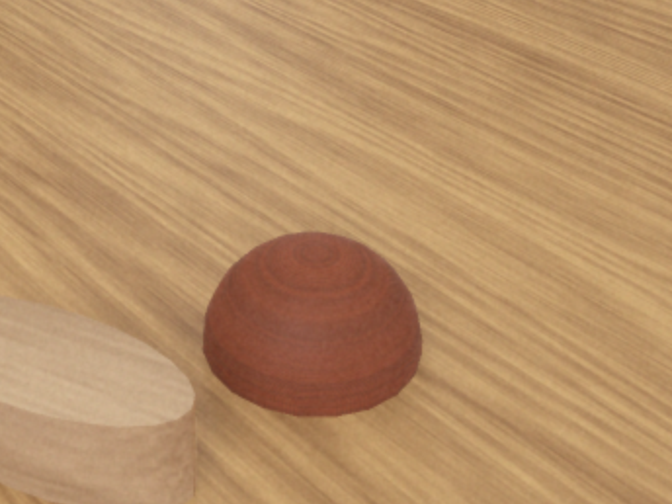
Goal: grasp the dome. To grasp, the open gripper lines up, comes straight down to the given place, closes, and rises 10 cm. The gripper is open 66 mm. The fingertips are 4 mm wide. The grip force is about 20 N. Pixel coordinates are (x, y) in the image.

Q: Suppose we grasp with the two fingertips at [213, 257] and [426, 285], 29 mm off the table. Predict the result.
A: It slips out of the fingers as they lift.
